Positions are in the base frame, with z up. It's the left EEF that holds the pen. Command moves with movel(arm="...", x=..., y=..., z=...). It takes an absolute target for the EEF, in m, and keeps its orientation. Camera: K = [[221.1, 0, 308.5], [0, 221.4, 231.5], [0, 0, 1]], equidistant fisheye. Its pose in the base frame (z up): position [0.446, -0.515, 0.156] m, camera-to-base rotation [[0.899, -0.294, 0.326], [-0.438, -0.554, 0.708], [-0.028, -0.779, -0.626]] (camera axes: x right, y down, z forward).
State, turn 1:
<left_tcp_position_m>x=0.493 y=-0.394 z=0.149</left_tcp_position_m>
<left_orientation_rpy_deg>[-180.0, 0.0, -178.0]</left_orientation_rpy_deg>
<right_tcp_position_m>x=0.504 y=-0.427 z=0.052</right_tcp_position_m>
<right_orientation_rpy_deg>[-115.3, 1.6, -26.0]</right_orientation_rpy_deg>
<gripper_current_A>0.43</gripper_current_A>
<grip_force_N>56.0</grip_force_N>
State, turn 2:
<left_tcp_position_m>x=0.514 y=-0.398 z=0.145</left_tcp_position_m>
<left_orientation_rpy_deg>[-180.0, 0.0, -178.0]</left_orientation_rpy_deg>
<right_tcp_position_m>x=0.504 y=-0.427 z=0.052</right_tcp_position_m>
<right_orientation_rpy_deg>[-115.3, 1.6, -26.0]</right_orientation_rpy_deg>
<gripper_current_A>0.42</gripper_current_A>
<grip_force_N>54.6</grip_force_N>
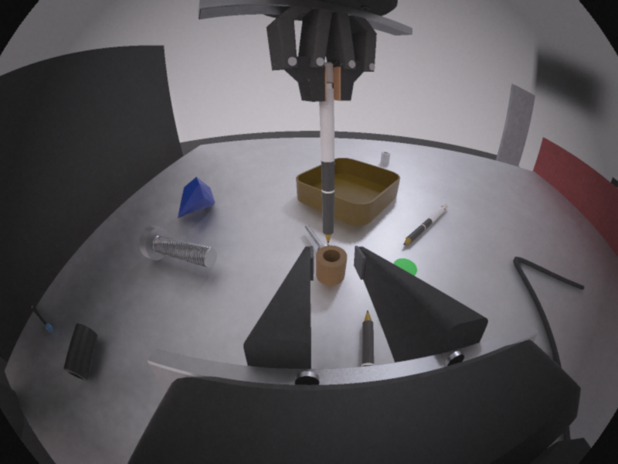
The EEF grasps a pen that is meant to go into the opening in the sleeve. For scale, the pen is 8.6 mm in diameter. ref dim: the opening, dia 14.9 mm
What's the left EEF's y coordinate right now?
-0.398 m

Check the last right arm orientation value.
[-115.3, 1.6, -26.0]

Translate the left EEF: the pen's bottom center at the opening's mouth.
movel(arm="left", x=0.518, y=-0.398, z=0.129)

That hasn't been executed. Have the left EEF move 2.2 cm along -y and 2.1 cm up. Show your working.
Now at x=0.514 y=-0.398 z=0.145
Move by x=0.000 y=-0.022 z=0.021
x: 0.514 + 0.000 = 0.514
y: -0.398 - 0.022 = -0.420
z: 0.145 + 0.021 = 0.166
Answer: movel(arm="left", x=0.514, y=-0.420, z=0.166)
